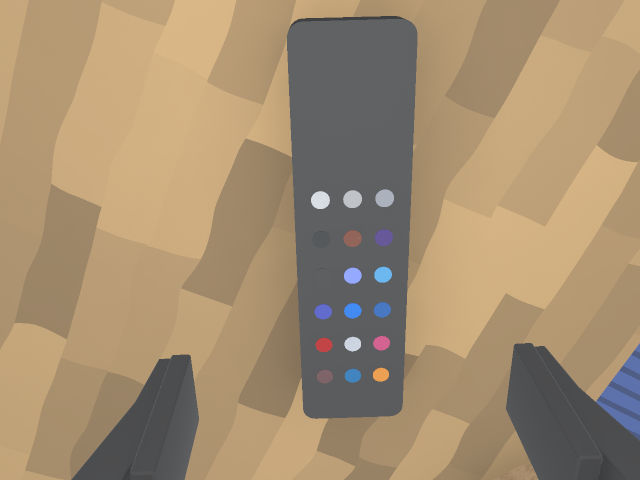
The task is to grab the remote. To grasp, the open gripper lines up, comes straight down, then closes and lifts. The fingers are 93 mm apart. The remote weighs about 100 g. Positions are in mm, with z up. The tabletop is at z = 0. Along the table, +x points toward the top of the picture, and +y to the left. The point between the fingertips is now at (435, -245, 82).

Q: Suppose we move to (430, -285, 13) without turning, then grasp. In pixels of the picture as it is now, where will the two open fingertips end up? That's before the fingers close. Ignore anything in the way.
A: (324, 288) and (551, 281)

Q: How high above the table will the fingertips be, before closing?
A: 13 mm

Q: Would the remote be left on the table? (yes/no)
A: yes
